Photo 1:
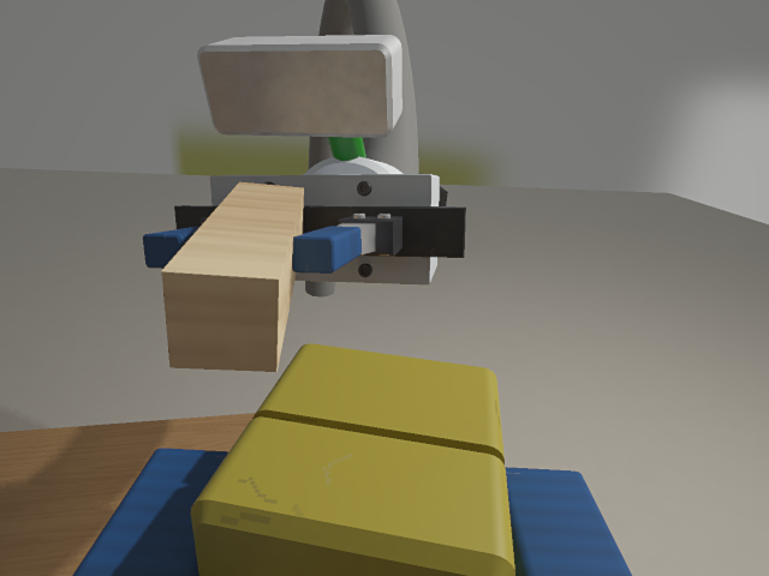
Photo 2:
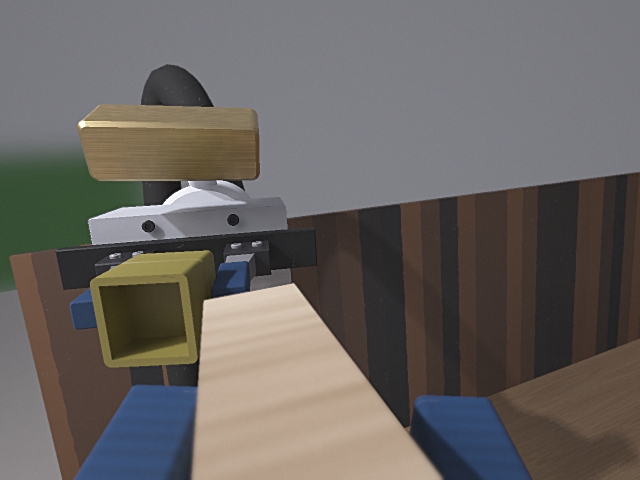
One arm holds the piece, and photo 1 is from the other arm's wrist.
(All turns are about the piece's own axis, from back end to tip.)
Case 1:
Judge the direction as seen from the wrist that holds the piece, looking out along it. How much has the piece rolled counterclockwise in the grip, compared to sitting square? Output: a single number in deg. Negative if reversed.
9
